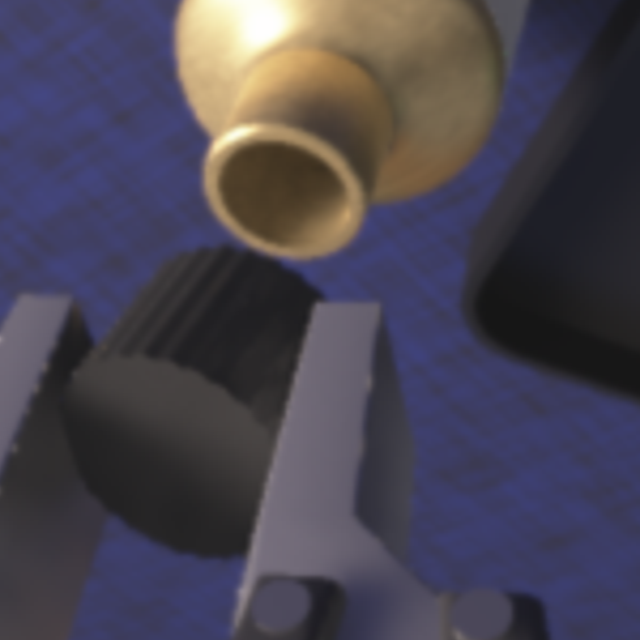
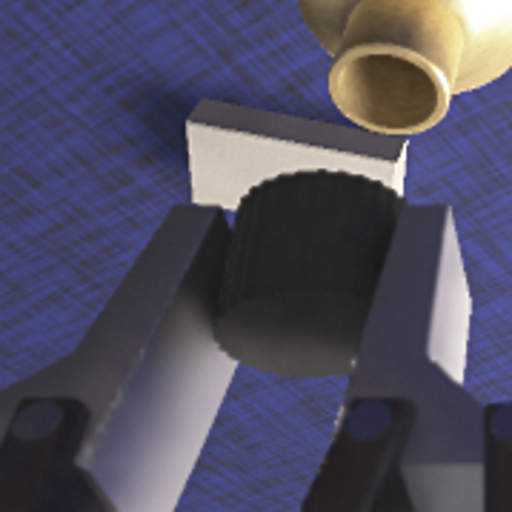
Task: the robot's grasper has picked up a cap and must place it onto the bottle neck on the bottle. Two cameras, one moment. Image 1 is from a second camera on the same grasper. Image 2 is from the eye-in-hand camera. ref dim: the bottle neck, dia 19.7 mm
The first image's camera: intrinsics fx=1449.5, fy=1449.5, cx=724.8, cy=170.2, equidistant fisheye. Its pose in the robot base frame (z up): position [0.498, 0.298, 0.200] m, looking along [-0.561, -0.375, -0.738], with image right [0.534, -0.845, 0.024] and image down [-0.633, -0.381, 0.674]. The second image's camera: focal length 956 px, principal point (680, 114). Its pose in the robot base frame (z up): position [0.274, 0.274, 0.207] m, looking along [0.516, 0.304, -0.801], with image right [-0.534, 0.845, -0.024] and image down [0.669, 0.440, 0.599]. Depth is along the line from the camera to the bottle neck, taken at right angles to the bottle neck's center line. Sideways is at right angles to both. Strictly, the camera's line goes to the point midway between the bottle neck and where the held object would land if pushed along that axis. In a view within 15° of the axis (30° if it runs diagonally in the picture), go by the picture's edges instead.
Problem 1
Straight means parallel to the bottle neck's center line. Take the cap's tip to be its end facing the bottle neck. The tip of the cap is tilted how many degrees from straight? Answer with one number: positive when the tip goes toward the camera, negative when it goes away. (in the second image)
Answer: +6°
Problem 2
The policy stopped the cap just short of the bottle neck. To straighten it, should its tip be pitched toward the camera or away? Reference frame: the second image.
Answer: Its tip should be pitched away from the camera.
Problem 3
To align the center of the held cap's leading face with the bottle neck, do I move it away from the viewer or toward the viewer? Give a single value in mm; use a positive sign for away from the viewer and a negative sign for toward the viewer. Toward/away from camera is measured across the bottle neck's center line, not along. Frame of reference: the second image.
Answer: -3.0
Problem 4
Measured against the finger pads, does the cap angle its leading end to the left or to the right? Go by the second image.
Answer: Left
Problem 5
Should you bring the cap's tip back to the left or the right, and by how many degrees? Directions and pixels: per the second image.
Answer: The right, 9°
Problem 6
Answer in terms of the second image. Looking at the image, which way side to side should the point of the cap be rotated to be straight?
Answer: Right
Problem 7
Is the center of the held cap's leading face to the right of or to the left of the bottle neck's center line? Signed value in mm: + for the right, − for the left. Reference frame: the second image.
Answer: -2.6
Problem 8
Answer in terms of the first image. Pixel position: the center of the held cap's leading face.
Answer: (248, 346)
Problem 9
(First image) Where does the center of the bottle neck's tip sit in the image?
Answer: (283, 196)
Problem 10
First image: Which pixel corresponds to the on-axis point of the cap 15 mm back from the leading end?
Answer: (188, 438)
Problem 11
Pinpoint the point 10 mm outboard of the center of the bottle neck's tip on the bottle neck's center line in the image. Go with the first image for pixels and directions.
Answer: (260, 252)
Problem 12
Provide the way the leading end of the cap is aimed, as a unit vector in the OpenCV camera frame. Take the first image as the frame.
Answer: [0.13, -0.48, 0.87]
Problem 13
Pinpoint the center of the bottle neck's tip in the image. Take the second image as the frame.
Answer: (388, 92)
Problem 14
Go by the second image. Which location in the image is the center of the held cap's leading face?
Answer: (328, 219)
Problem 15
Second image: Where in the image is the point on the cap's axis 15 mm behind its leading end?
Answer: (316, 312)
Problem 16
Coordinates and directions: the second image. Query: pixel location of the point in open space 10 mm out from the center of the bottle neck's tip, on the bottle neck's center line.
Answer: (375, 134)
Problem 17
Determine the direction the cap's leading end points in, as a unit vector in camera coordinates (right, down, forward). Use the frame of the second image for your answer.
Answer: [-0.13, -0.77, 0.63]
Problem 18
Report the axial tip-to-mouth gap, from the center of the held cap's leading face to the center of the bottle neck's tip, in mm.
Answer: 26.3 mm
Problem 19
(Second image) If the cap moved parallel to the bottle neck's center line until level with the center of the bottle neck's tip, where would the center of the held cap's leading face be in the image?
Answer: (368, 100)
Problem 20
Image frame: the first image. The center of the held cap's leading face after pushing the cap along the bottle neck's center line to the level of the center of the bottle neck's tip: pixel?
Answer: (310, 185)
